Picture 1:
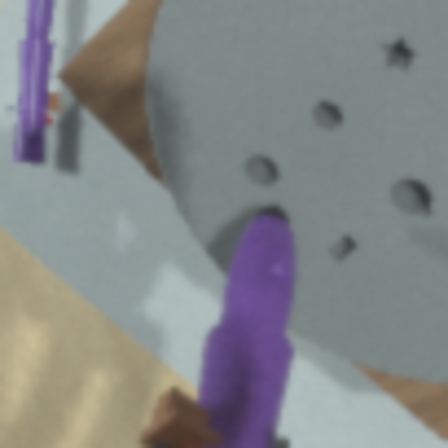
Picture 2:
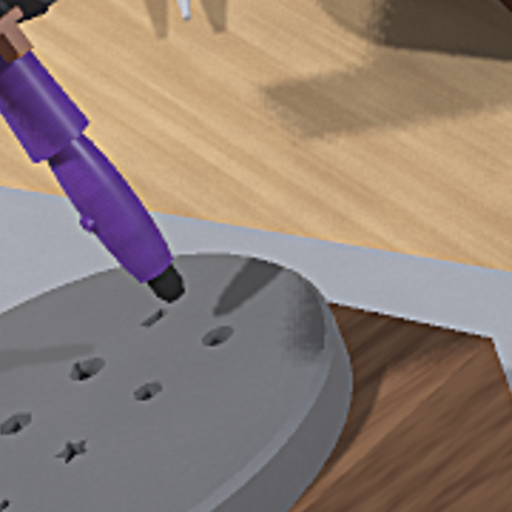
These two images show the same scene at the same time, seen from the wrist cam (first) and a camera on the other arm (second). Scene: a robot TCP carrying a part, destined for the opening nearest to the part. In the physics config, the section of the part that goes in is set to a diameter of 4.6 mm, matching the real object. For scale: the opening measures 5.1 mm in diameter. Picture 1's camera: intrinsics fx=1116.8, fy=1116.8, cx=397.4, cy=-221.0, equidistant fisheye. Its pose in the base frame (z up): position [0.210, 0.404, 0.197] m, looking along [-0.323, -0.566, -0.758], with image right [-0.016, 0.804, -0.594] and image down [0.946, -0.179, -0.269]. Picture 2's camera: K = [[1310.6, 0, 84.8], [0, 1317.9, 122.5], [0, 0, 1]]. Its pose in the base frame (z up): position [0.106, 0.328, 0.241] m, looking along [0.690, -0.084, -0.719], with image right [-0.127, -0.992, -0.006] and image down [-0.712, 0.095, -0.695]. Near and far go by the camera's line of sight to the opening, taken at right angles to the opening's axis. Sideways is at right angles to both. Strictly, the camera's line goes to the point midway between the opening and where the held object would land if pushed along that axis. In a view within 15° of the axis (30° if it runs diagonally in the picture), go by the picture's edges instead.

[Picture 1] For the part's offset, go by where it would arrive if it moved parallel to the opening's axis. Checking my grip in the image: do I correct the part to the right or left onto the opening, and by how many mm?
Left, 4.6 mm
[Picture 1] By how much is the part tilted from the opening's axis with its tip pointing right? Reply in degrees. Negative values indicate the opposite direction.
-12.1
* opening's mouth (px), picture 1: (261, 171)
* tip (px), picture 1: (273, 213)
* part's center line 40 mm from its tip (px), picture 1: (236, 416)
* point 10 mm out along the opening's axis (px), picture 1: (236, 207)
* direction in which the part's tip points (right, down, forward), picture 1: [0.00, -0.19, 0.98]
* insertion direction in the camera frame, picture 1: [0.23, -0.17, 0.96]
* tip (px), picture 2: (176, 296)
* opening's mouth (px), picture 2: (217, 335)
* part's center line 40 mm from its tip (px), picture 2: (15, 79)
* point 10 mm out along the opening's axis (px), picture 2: (193, 278)
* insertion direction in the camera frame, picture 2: [0.39, 0.88, 0.29]
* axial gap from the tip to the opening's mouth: 6.9 mm
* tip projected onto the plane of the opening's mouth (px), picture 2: (193, 335)
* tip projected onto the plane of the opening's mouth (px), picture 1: (289, 188)
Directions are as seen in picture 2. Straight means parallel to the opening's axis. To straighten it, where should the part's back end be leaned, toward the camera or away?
It should be leaned toward the camera.
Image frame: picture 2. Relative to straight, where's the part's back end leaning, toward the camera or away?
It's leaning away from the camera.
